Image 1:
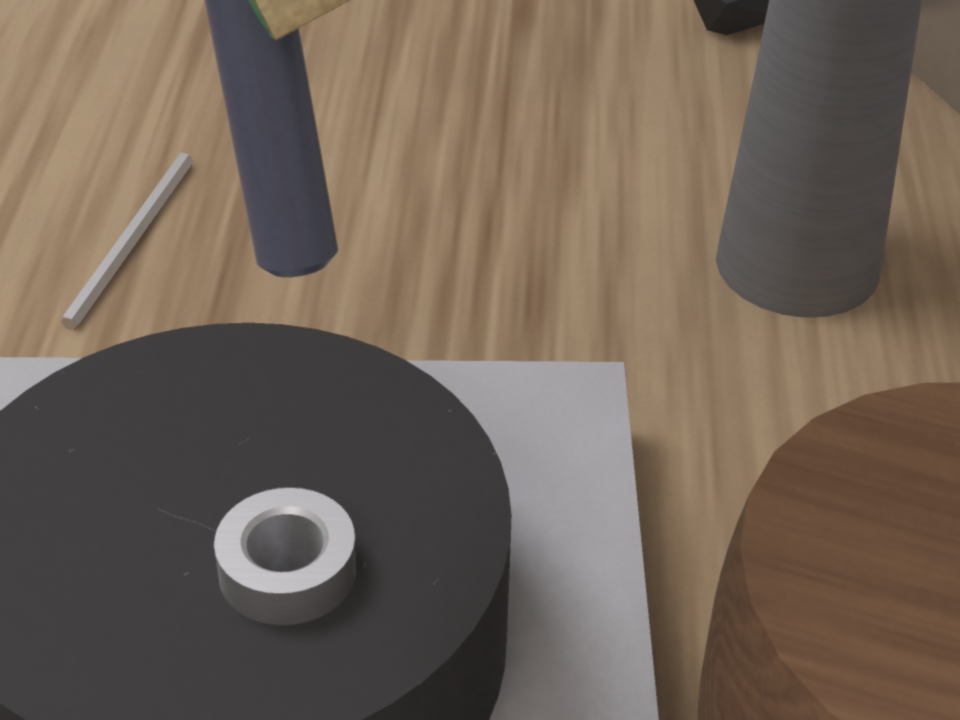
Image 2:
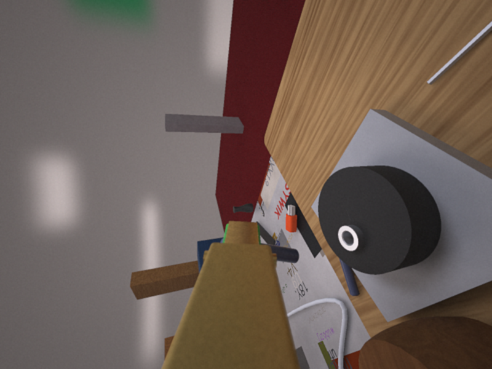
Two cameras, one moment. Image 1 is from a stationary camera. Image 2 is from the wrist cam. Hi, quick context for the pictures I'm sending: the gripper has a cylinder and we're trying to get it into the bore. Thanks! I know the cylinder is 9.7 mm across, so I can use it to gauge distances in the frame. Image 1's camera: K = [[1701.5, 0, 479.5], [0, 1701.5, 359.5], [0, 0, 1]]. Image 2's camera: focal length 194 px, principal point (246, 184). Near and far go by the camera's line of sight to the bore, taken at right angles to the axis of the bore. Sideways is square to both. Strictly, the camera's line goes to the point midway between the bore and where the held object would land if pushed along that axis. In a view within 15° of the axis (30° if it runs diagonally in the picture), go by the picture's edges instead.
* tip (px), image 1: (299, 266)
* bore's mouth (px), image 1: (284, 538)
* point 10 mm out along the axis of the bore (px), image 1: (279, 489)
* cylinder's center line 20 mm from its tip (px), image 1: (268, 101)
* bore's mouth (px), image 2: (347, 238)
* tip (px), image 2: (295, 256)
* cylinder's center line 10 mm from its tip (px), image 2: (284, 254)
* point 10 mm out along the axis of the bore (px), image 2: (337, 240)
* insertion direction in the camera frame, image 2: [0.95, -0.06, 0.32]
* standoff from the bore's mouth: 50 mm
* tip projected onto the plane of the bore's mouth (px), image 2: (350, 244)
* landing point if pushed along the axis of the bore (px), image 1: (320, 547)
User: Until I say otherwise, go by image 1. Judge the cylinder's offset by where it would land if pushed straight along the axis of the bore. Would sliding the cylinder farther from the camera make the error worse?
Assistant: No
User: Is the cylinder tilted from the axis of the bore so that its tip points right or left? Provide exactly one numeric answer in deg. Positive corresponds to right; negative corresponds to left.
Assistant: 6
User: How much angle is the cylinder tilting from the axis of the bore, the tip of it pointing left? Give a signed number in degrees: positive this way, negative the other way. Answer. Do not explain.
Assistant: -6
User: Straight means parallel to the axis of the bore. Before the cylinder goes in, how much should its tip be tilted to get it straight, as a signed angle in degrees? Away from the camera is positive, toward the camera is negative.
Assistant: +20°
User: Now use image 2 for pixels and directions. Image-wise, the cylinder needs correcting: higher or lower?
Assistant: Higher
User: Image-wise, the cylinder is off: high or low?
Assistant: Low
